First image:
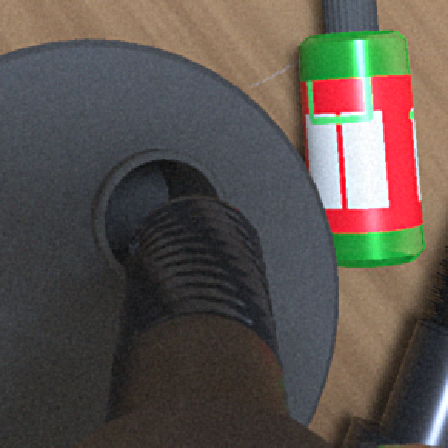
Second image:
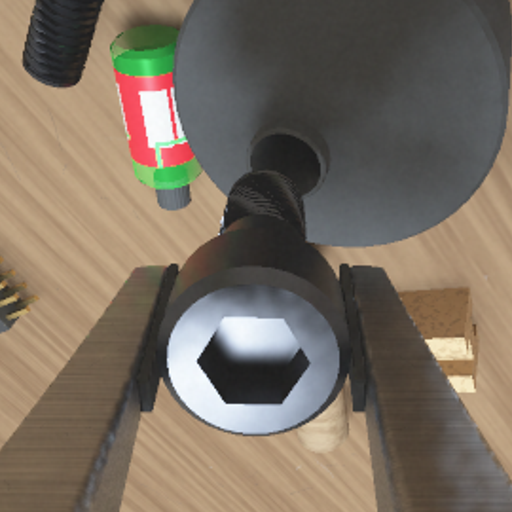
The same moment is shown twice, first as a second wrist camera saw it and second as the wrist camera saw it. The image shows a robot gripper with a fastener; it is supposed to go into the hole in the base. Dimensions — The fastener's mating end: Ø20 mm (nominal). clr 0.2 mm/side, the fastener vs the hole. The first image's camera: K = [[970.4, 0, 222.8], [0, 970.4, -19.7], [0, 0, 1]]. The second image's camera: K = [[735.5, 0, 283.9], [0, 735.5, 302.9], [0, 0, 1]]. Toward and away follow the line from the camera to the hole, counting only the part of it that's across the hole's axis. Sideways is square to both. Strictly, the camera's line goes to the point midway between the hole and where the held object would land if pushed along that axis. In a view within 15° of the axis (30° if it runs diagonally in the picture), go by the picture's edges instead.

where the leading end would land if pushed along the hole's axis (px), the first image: (159, 236)

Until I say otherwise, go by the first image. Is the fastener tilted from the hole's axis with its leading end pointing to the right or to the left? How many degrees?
right, 13 deg

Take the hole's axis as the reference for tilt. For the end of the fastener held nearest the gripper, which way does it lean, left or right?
left
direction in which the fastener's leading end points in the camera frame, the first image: [-0.04, -0.16, 0.99]
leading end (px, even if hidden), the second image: (265, 206)
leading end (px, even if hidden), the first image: (194, 256)
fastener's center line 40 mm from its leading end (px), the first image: (198, 424)
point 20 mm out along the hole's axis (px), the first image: (193, 233)
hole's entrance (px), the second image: (285, 166)
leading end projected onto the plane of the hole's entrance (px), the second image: (288, 158)
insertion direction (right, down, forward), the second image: [0.25, -0.65, 0.72]
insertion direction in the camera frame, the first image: [-0.28, 0.13, 0.95]
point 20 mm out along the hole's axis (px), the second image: (266, 206)
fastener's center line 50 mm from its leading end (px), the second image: (259, 286)

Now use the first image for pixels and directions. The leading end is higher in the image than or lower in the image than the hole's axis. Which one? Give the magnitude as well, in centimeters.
lower, 0.3 cm

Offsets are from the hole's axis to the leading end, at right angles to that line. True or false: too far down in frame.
True

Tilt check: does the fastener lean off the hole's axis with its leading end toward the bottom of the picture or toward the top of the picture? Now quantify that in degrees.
up, 17 deg

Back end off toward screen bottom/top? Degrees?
Toward screen bottom, 17°
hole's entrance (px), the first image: (164, 219)
